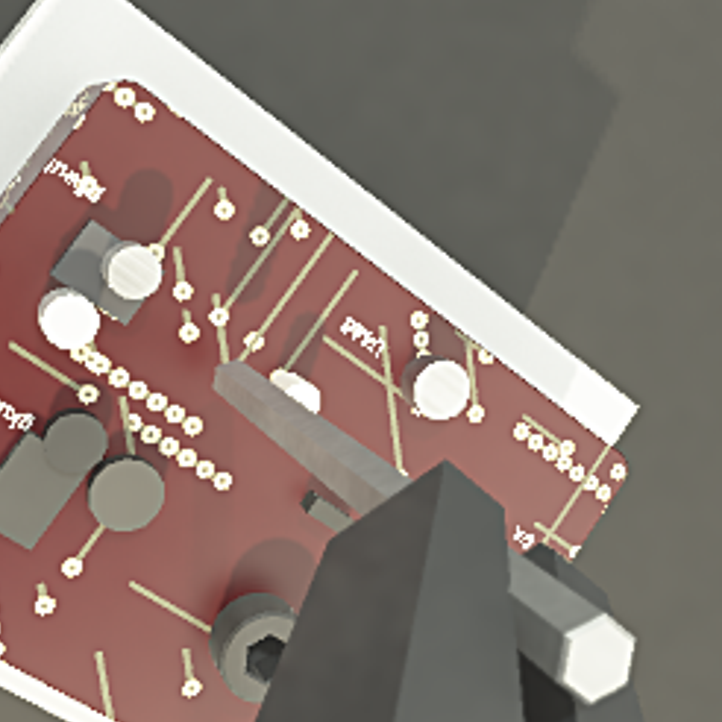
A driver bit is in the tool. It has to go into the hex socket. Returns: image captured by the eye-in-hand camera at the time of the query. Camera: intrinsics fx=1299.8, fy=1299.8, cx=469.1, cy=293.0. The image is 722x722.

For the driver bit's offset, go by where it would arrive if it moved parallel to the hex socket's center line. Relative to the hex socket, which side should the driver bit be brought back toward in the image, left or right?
Right
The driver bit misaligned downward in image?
No
